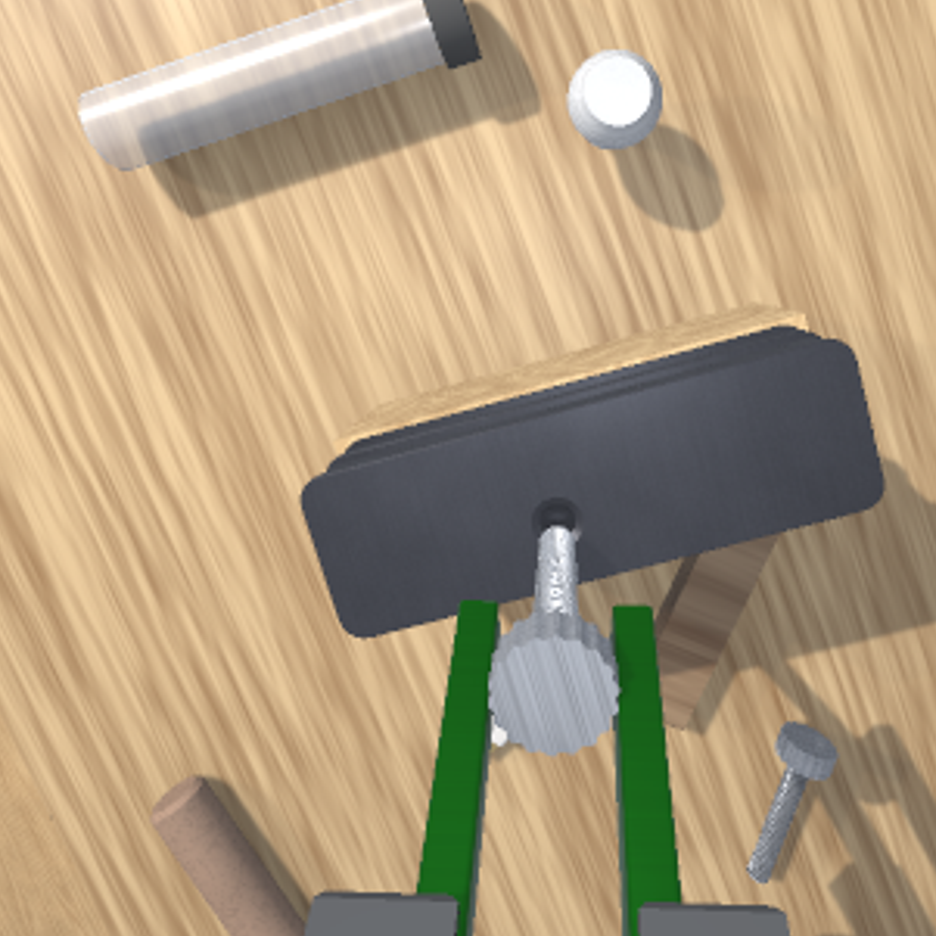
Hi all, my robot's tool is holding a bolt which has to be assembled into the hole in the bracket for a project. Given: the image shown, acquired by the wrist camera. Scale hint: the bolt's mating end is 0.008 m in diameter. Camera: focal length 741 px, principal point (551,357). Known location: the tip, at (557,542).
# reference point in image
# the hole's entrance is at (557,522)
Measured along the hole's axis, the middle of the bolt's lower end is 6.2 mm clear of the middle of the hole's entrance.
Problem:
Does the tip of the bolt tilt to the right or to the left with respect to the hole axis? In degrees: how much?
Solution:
0°

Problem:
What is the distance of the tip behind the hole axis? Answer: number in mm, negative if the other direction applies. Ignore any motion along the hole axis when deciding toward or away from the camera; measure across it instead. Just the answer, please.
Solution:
2.2

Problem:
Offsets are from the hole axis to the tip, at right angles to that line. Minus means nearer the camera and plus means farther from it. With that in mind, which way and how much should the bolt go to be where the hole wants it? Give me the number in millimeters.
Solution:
-2.2 mm

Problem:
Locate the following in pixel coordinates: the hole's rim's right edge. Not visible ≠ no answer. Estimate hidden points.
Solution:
(576,523)

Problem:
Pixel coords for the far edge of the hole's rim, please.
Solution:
(557,540)

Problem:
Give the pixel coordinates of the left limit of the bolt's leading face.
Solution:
(539,542)

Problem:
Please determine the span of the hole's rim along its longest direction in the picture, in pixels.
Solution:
37 px

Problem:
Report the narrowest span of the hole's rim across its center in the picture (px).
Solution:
36 px

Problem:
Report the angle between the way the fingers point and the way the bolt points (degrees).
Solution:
25°

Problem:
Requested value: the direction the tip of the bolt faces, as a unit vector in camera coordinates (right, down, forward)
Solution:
[0.02, -0.17, 0.99]

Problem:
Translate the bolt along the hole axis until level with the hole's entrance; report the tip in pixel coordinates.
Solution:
(557,532)

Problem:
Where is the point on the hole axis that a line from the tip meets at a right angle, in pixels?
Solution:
(557,532)

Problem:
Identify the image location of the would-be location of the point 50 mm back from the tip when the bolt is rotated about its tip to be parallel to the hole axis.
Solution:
(554,671)
